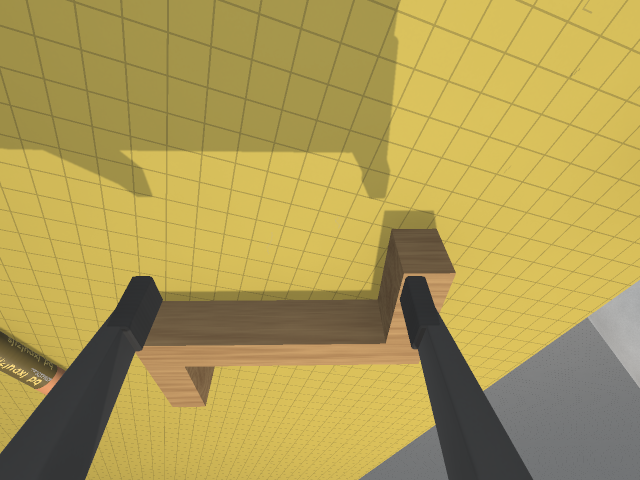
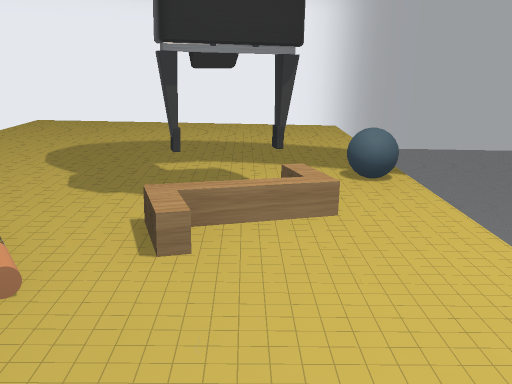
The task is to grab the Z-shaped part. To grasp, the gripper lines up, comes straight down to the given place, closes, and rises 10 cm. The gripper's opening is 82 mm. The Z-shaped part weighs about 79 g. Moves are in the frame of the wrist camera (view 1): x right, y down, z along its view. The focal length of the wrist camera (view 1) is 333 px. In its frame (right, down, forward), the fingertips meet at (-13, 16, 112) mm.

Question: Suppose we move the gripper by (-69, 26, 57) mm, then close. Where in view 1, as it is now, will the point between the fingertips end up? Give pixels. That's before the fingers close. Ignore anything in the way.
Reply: (159, 323)

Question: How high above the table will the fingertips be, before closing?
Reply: 13 mm

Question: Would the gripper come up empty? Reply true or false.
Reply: true

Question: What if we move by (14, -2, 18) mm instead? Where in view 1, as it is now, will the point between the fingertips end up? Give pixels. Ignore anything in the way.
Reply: (323, 276)

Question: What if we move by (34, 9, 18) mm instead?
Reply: (372, 305)

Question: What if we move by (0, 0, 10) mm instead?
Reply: (284, 284)

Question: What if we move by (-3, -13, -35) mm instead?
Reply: (253, 252)

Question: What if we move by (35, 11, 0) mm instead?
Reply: (386, 320)

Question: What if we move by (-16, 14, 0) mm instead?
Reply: (235, 329)
